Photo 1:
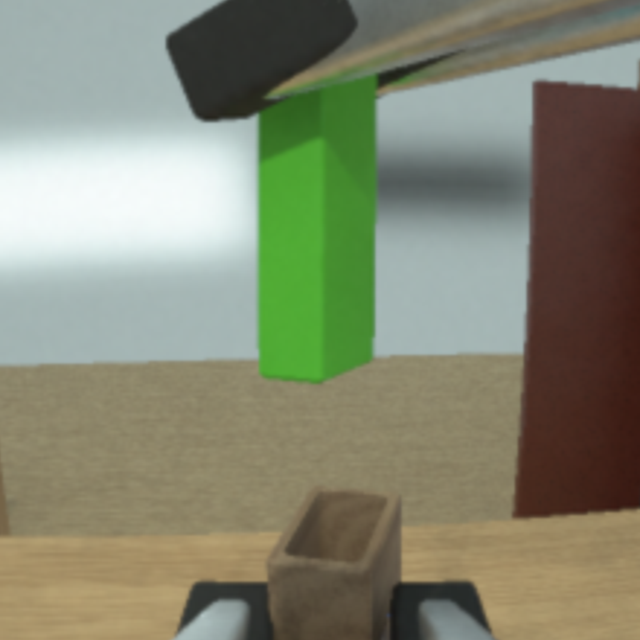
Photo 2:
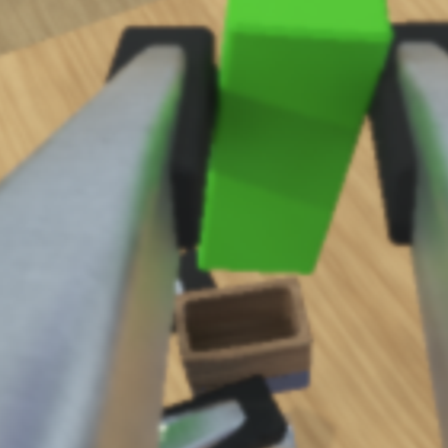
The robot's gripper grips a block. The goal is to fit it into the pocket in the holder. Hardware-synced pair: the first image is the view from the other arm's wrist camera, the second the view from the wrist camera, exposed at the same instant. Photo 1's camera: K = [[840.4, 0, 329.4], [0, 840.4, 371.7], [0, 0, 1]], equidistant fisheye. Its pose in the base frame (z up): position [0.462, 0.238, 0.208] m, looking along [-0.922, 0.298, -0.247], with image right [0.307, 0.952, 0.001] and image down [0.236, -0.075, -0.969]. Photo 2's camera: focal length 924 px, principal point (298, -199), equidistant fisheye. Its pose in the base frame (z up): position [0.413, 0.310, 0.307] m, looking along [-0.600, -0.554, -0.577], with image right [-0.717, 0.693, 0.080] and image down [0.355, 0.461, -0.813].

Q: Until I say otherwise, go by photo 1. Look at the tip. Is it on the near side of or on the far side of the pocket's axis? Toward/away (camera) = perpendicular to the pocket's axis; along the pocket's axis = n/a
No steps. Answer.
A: far side
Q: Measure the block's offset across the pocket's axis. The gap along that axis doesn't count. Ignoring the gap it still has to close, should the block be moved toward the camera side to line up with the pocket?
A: Yes
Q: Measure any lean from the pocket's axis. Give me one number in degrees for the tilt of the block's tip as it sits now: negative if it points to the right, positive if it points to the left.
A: +2°
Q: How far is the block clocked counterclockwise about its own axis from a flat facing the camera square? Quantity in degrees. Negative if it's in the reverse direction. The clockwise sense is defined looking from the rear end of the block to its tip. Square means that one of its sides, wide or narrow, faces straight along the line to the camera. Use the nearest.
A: -25
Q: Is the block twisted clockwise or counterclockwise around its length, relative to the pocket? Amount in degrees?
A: 10 deg clockwise
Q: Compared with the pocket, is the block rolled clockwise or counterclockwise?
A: clockwise
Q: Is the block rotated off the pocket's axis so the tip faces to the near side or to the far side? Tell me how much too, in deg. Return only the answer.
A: 7 deg to the near side
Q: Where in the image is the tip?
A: (319, 370)
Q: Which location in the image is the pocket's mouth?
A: (338, 523)
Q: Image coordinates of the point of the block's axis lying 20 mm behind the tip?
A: (320, 204)
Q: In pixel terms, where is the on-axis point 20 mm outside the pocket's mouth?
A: (334, 371)
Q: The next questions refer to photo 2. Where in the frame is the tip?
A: (256, 249)
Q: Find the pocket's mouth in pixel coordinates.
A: (240, 319)
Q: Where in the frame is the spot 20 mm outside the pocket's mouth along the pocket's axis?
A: (235, 267)
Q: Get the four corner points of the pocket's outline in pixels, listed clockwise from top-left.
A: (181, 300), (290, 284), (302, 336), (189, 353)
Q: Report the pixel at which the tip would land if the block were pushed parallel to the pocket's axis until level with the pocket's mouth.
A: (259, 299)
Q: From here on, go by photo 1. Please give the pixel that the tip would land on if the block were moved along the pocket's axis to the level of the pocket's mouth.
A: (323, 508)
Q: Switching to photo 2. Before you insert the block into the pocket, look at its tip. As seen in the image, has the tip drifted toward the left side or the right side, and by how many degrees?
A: The left side, 7 degrees
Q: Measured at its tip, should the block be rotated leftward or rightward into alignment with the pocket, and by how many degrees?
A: Rightward, 7°
